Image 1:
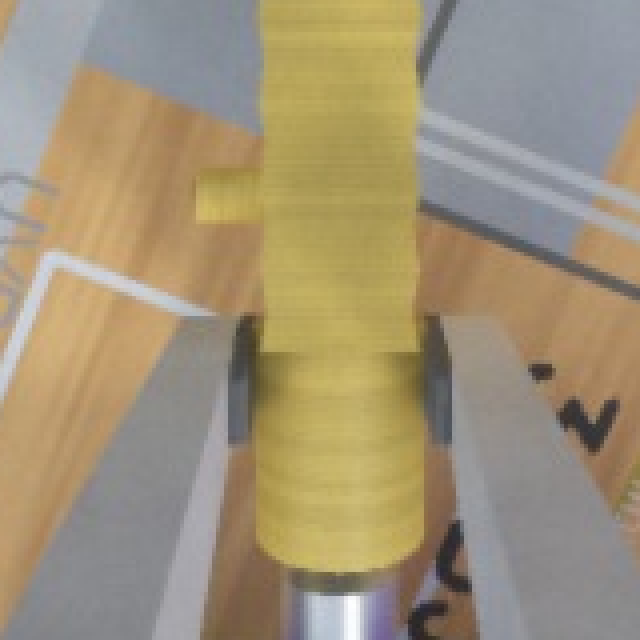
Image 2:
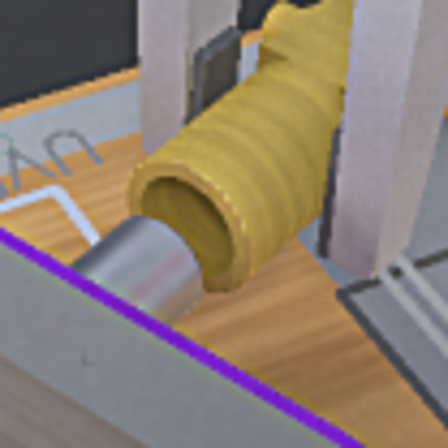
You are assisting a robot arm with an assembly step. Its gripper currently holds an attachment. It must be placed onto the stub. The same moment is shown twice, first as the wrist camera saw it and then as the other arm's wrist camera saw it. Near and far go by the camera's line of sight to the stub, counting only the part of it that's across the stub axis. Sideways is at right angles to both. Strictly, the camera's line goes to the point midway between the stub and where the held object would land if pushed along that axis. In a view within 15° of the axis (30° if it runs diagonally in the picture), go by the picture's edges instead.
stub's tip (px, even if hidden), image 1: (339, 549)
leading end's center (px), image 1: (339, 533)
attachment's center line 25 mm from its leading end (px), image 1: (339, 307)
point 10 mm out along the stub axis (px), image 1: (339, 462)
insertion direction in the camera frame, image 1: [0.00, 0.99, 0.15]
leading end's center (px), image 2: (187, 227)
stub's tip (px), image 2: (169, 255)
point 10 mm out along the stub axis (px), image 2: (222, 210)
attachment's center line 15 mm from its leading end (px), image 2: (264, 161)
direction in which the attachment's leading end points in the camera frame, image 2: [-0.58, 0.57, -0.58]
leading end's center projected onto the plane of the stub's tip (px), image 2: (171, 241)
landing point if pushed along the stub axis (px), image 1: (339, 559)

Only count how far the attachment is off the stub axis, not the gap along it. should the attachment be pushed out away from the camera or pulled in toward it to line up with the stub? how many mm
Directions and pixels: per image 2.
pushed out away from the camera, 2.0 mm

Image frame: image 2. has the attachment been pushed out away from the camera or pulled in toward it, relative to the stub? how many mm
pulled in toward the camera, 2.0 mm

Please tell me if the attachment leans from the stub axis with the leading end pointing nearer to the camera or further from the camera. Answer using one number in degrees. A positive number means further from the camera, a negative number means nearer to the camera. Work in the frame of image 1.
0

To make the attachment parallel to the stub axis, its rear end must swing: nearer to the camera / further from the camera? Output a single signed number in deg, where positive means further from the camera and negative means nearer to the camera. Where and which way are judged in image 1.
0

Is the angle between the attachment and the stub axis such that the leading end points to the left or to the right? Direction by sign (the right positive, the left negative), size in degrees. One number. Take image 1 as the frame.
0
